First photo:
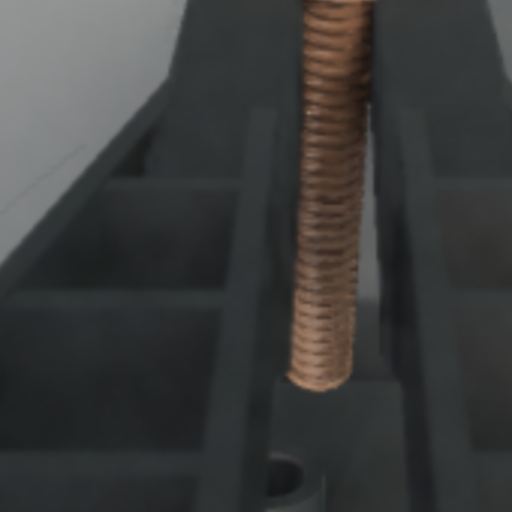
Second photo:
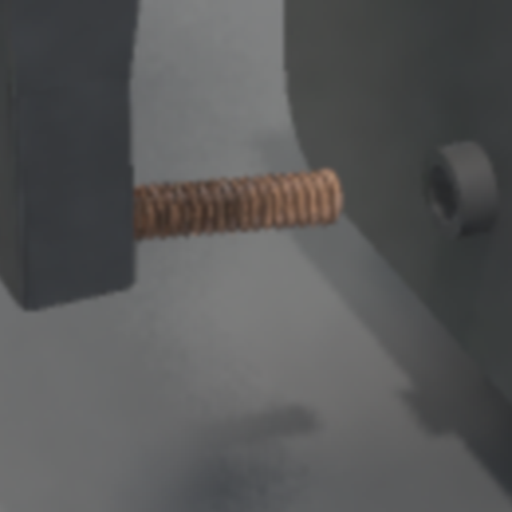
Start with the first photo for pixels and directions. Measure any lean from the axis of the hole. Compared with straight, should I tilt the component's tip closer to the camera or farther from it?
Closer to the camera.

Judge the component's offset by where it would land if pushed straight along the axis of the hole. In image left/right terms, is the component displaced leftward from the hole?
No

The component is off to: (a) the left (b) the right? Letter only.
b

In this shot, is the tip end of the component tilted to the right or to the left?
It's tilted to the left.
